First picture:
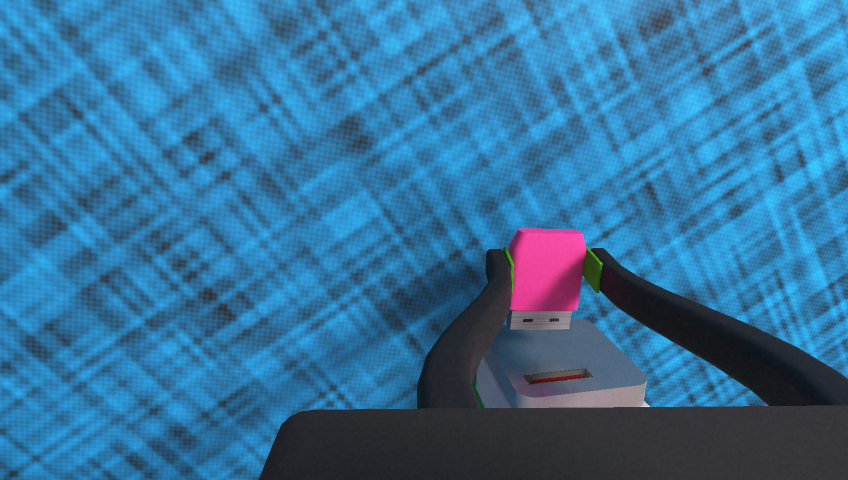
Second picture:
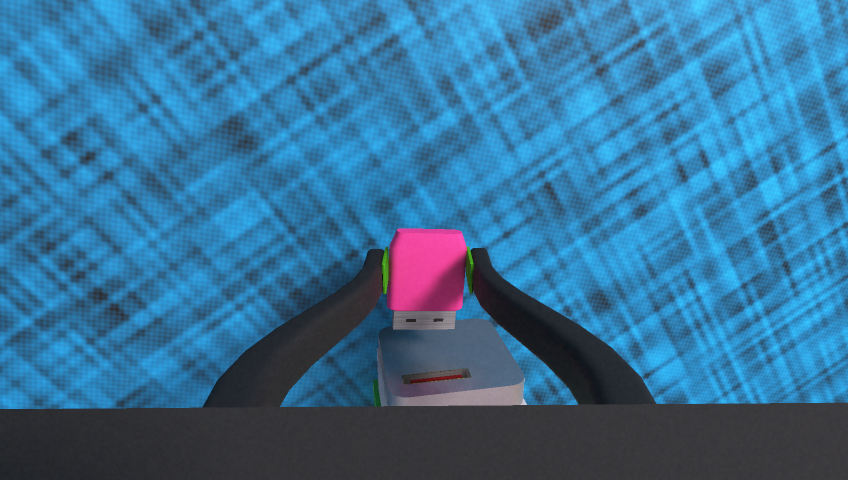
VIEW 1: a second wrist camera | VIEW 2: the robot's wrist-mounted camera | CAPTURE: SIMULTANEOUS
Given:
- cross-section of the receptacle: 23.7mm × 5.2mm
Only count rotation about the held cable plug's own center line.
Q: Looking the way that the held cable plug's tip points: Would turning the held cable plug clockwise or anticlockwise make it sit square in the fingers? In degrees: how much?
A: 9° clockwise
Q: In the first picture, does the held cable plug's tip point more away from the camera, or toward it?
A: Away
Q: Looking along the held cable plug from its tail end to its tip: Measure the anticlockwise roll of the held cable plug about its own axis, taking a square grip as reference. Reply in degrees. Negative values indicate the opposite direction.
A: 9
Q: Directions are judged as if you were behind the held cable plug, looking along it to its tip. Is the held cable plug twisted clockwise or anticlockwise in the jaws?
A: Anticlockwise
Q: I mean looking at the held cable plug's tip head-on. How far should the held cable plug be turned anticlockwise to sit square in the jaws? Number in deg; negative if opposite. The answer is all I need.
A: 9
